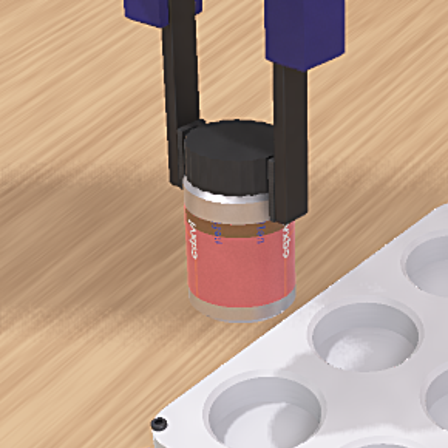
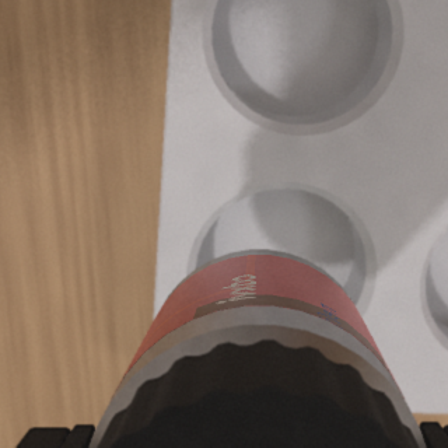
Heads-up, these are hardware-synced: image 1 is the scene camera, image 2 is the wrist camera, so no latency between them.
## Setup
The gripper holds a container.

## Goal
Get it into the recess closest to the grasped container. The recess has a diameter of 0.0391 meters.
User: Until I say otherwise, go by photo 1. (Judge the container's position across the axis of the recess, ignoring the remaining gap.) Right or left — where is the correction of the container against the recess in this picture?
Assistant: Right

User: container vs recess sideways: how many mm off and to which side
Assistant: 4.3 mm, left
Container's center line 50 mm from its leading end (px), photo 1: [238, 162]
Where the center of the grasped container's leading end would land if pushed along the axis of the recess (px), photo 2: [241, 259]

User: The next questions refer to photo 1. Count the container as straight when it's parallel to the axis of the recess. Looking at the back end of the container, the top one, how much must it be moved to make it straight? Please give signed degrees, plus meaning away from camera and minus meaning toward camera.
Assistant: -11°

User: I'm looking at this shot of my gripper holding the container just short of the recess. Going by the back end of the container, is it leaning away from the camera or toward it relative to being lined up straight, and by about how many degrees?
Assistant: Away from the camera, 11°
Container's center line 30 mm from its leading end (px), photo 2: [258, 438]

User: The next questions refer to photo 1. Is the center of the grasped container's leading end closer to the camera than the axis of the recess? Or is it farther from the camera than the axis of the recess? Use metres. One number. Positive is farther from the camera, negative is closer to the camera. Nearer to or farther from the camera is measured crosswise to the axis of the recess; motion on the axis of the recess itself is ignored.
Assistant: 0.0093

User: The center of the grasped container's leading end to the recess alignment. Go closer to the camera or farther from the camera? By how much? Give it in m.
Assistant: Closer, 0.0093 m
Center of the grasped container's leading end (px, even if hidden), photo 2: [258, 355]
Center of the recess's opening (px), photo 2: [283, 275]
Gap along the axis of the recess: 0.0426 m
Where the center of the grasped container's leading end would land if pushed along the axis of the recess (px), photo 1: [250, 393]

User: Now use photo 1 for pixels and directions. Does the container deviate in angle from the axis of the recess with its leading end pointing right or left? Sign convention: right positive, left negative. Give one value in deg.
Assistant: -3
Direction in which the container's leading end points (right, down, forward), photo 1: [-0.05, 0.86, 0.51]
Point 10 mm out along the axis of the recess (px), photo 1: [263, 389]
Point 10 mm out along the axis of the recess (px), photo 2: [289, 293]
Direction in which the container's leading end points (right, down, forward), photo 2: [-0.03, -0.01, 1.00]
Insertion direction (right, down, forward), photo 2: [-0.12, -0.18, 0.98]
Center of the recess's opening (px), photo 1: [264, 410]
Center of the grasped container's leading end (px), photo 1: [242, 300]
